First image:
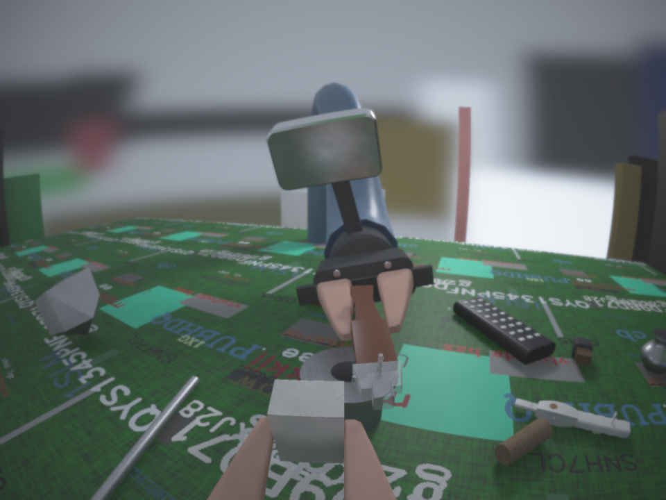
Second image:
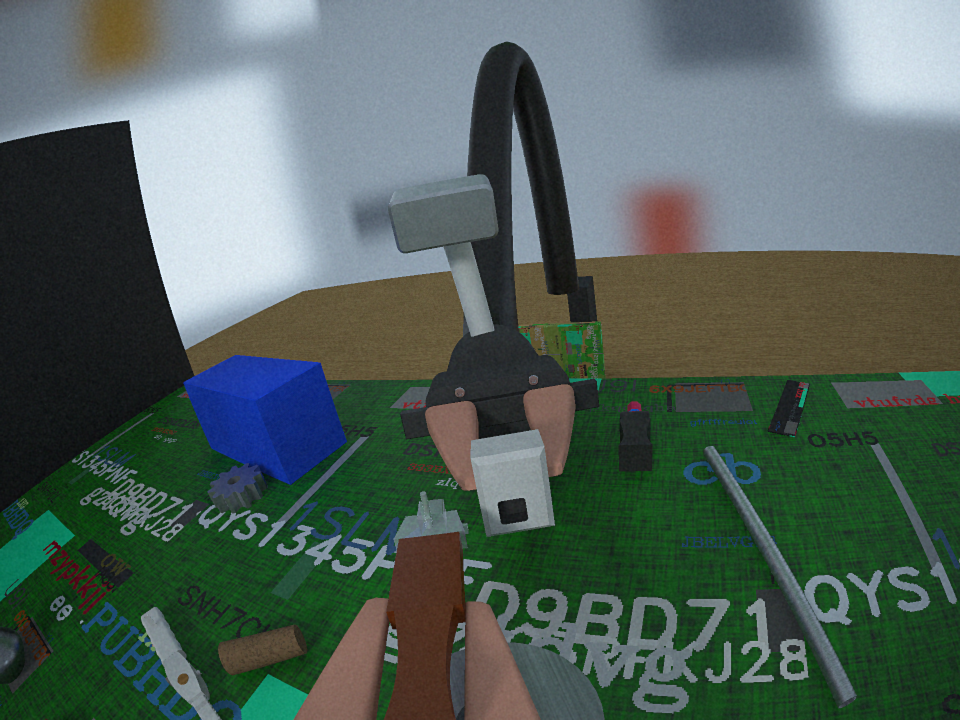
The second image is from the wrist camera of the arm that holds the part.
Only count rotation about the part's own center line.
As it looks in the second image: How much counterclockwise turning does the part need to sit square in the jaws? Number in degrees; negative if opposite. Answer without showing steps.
-9

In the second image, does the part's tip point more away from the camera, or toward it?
Away

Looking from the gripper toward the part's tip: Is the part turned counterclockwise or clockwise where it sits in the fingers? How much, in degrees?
Counterclockwise, 9°
